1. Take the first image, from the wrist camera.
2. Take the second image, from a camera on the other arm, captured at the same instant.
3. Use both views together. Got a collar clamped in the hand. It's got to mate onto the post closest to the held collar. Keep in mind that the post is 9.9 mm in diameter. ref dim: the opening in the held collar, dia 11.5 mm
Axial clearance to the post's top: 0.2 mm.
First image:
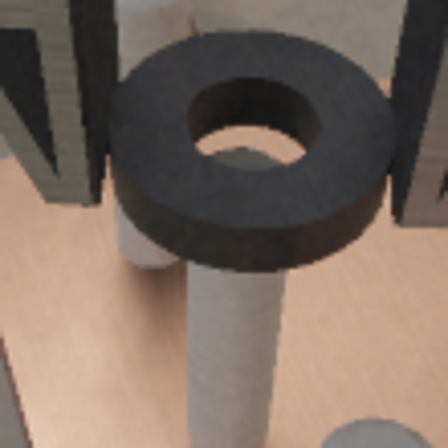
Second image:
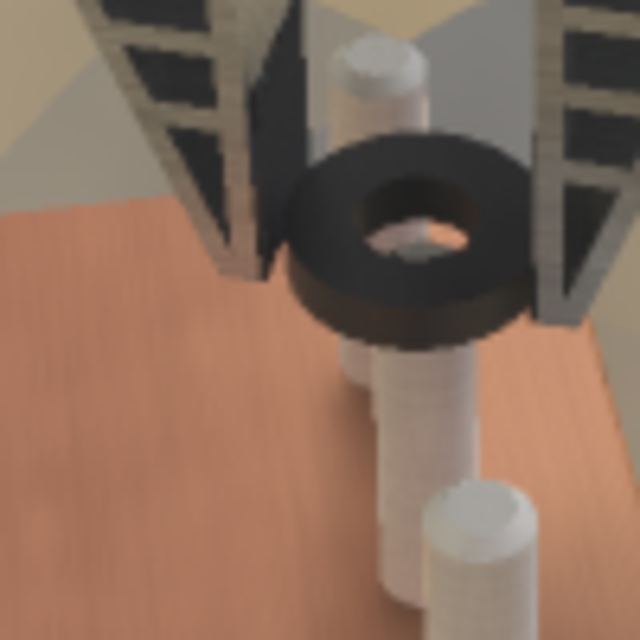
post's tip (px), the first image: (242, 172)
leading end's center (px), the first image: (249, 170)
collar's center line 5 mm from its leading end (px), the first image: (251, 127)
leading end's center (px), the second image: (418, 262)
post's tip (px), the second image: (424, 263)
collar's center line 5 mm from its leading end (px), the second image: (417, 221)
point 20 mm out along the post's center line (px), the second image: (421, 97)
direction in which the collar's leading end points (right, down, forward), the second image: [-0.02, 0.77, 0.64]
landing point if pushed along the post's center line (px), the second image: (418, 263)
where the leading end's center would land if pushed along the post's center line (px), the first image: (249, 171)

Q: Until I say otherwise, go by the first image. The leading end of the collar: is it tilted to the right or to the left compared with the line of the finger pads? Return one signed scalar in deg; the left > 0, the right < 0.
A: 0

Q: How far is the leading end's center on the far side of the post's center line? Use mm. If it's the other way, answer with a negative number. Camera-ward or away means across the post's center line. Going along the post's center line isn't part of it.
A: 0.1

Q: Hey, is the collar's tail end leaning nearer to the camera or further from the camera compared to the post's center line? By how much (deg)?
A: 0 deg

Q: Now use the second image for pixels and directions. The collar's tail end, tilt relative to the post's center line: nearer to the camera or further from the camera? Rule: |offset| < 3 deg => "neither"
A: neither
